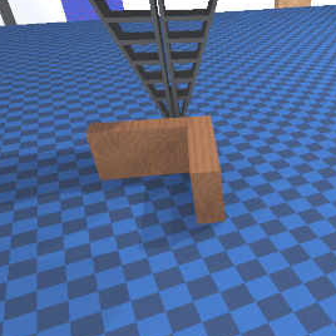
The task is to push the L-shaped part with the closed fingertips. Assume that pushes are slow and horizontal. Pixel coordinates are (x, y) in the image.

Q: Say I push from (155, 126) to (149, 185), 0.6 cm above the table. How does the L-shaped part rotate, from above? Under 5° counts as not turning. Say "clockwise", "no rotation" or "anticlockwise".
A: anticlockwise
